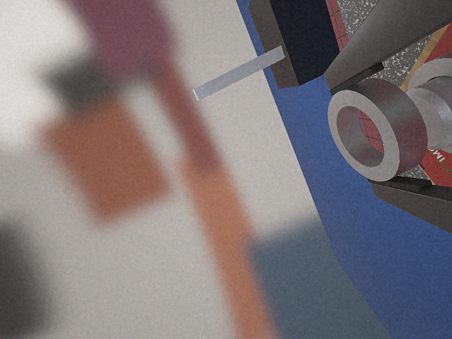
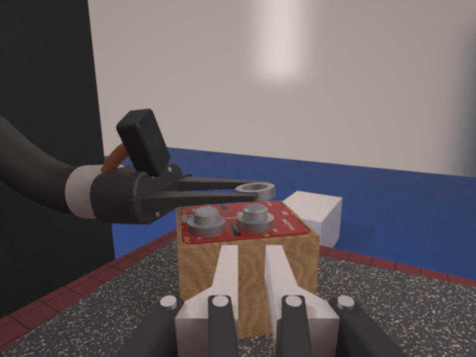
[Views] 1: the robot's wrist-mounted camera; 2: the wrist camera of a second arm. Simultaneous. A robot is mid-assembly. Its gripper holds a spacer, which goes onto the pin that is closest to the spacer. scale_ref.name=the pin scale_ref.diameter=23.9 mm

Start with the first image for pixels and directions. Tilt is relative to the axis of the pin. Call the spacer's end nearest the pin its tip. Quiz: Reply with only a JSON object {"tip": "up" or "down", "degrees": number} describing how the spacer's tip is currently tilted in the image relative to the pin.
{"tip": "up", "degrees": 2}
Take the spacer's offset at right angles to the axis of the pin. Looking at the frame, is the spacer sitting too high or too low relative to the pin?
Too high
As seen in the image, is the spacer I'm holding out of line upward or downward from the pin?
upward
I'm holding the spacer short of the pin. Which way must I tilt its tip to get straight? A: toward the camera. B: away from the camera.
A
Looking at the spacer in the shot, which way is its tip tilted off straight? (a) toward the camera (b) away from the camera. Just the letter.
b
